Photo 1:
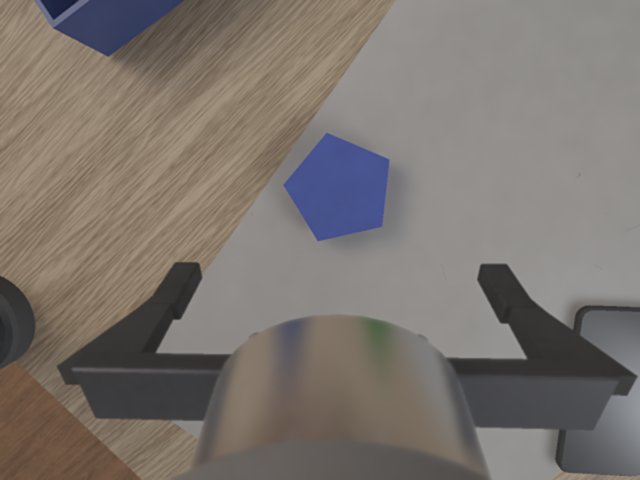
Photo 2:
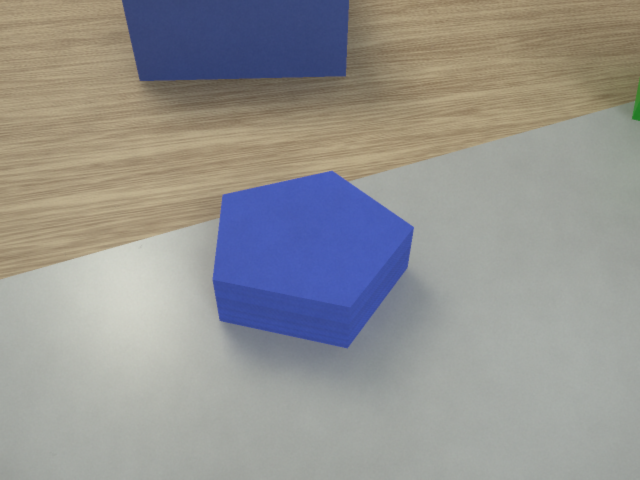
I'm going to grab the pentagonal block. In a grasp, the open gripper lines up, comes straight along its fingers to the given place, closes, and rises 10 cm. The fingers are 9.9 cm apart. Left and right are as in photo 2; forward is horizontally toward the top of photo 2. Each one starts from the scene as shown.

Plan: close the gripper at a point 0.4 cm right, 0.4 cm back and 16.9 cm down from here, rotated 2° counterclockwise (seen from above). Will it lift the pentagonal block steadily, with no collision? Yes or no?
Yes

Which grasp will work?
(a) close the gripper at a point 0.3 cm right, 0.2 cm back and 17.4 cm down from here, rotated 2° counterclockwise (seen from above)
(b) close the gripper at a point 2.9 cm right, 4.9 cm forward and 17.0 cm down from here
(a)

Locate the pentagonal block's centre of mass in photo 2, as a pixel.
(306, 251)

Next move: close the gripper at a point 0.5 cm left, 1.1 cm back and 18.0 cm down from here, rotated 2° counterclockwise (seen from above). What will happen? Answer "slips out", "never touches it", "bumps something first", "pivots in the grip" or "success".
slips out

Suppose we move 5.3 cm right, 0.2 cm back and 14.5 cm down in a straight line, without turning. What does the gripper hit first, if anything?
Nothing

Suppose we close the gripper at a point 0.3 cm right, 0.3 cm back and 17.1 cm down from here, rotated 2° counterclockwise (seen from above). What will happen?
It's held firmly, and lifts cleanly.
